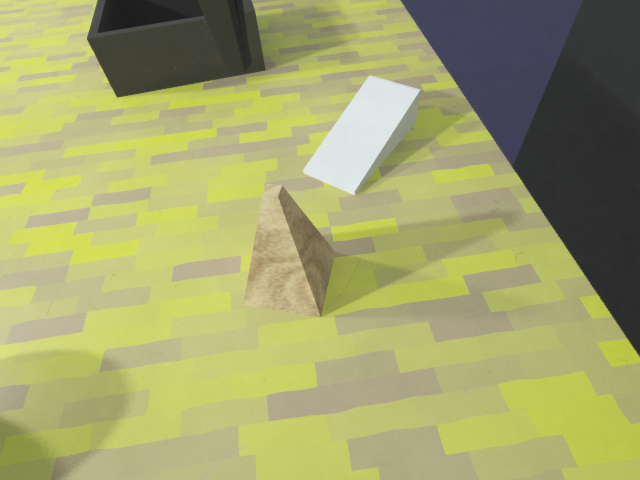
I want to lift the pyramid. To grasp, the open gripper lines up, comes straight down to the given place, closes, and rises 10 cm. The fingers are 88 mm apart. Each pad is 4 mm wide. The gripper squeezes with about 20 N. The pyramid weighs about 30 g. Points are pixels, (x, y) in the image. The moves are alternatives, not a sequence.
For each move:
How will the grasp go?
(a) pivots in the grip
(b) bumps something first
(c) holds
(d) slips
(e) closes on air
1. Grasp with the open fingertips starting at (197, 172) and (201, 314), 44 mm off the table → e
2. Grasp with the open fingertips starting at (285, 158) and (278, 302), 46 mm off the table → c
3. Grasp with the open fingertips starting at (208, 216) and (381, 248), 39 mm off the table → c
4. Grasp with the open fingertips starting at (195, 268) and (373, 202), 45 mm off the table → d
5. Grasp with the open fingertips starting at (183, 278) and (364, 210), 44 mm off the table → d
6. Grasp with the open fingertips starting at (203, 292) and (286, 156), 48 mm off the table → e
